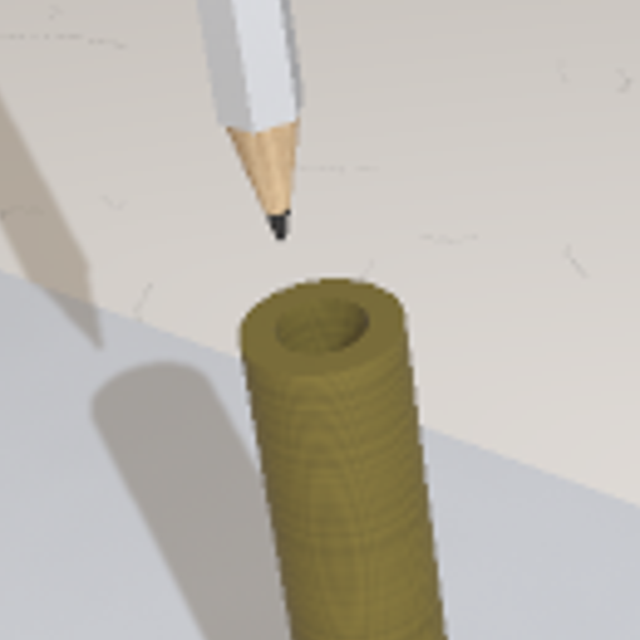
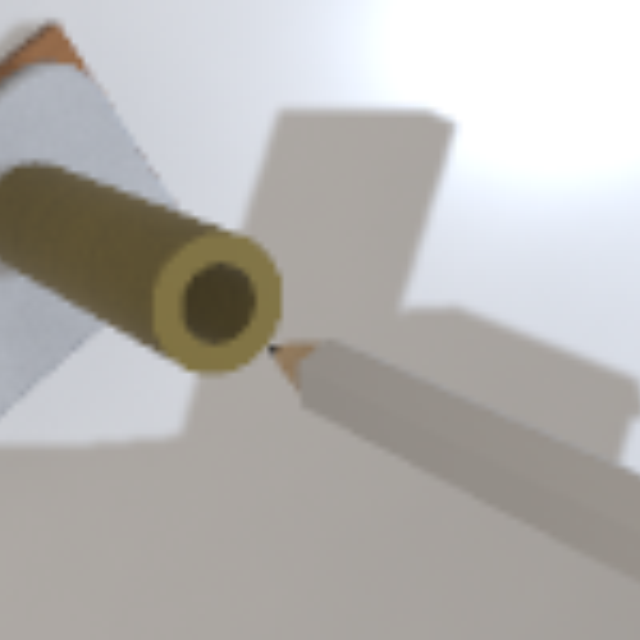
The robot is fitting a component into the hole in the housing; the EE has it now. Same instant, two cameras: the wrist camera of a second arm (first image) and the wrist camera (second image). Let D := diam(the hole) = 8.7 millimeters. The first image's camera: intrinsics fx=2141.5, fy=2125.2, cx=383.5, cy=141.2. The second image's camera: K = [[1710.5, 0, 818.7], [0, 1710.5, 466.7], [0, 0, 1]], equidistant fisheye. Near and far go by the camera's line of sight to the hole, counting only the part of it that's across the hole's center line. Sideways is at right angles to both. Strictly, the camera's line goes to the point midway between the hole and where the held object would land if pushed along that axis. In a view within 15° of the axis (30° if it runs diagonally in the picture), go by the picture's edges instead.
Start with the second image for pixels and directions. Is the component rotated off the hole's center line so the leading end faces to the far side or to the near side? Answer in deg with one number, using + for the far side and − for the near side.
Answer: 0

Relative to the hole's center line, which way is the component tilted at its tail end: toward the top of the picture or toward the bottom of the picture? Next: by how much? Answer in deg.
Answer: 0°
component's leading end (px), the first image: [281, 238]
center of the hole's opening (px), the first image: [321, 325]
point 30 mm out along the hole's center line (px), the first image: [277, 34]
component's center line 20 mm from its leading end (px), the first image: [249, 37]
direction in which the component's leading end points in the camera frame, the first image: [0.11, 0.86, 0.50]
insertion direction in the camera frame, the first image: [0.11, 0.86, 0.50]
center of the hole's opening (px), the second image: [218, 304]
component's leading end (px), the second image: [271, 348]
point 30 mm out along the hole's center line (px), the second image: [350, 365]
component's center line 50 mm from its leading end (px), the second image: [550, 483]
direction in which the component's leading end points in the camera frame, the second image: [-0.68, -0.26, 0.68]
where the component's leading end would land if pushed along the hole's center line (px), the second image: [228, 327]
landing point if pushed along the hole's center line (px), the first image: [297, 339]

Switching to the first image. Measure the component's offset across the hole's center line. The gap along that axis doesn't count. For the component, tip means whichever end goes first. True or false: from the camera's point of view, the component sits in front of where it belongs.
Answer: True

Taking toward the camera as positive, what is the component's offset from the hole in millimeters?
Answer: 2 mm
